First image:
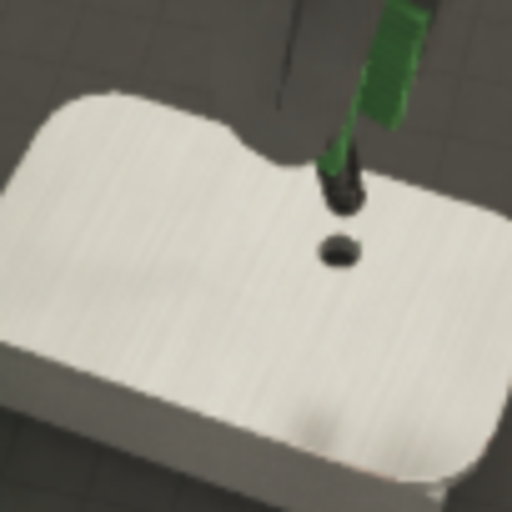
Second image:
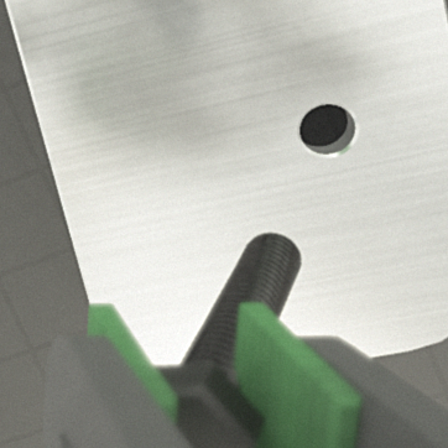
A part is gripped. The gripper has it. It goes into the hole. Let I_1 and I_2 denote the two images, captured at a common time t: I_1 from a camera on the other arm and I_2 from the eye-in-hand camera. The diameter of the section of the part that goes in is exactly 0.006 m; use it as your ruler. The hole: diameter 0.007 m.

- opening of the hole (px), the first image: (339, 250)
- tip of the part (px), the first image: (345, 199)
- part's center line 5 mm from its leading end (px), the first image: (342, 185)
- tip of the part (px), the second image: (273, 256)
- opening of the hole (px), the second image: (327, 130)
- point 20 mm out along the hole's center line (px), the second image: (368, 171)
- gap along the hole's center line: 30.8 mm
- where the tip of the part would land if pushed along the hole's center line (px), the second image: (232, 177)
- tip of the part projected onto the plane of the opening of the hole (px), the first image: (331, 319)
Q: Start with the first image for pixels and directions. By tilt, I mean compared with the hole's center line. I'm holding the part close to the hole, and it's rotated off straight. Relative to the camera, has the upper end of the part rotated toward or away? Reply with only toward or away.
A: toward
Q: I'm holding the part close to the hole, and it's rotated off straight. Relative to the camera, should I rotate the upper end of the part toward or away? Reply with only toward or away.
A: away
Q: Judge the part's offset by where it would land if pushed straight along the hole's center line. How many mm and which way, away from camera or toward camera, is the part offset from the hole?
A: 13.6 mm toward the camera.
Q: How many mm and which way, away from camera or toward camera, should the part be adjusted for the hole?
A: 13.6 mm away from the camera.
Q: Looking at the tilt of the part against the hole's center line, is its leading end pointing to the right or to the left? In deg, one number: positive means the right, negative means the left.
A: 8
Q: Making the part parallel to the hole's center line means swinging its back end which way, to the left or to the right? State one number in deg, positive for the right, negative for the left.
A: 8
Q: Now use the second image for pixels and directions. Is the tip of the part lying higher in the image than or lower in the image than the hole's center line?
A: lower
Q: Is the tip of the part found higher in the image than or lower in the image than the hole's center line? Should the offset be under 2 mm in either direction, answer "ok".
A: lower
